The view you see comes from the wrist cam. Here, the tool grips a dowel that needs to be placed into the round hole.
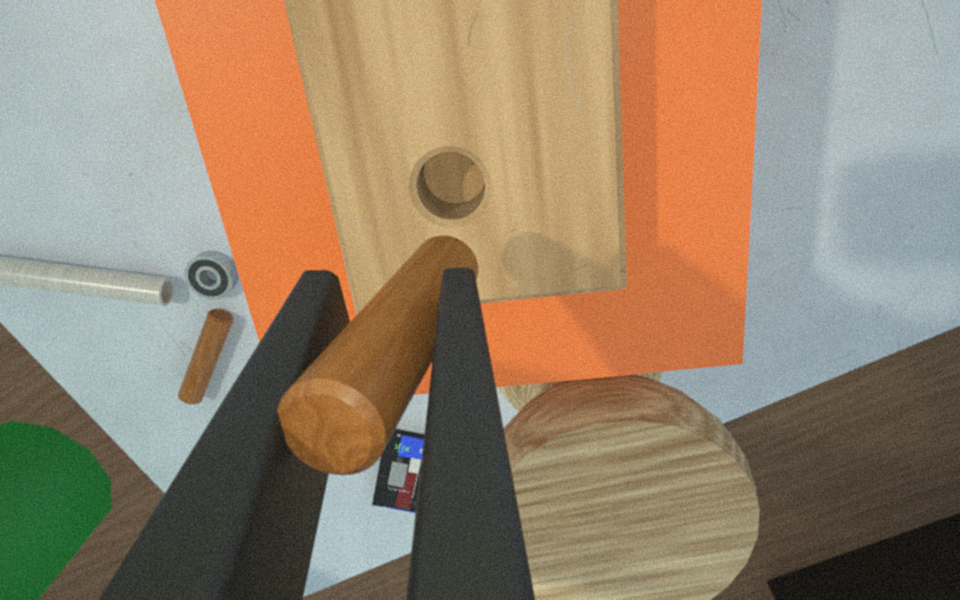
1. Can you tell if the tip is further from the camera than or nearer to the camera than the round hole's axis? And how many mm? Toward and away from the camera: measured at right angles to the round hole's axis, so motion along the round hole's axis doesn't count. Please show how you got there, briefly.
Tip at (447, 265), round hole at (450, 188)
Gap along the axis ≈ 22.5 mm
Pushed straight in, it lands at (456, 226)
Its miss has a component of 35.0 px further from the camera
Scale that way ≈ 4.92 px/mm
Offset = 35.0 / 4.92 = 7.1 mm
Answer: 7.1 mm further
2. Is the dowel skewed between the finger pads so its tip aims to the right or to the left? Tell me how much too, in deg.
9 degrees right
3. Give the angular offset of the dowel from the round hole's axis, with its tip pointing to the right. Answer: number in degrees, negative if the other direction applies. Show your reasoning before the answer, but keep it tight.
Tip at (447, 265)
30 mm back along its center line: (389, 346)
If it were straight, that would be at (427, 351)
The difference has a component of 37.9 px to the left
At about 8.26 px/mm, that's 37.9 / 8.26 = 4.6 mm
Its rear end leans asin(4.6 / 30) = 9° that way, so its tip points to the right
Answer: 9
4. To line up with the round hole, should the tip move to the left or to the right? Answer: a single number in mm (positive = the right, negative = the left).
-3.2
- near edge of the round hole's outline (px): (459, 154)
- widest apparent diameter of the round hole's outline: 70 px
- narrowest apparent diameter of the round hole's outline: 67 px
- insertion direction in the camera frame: [0.02, -0.40, 0.91]
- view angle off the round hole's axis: 14 degrees
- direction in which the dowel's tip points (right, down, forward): [0.17, -0.39, 0.91]
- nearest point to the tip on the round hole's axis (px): (439, 220)
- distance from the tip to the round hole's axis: 7.8 mm
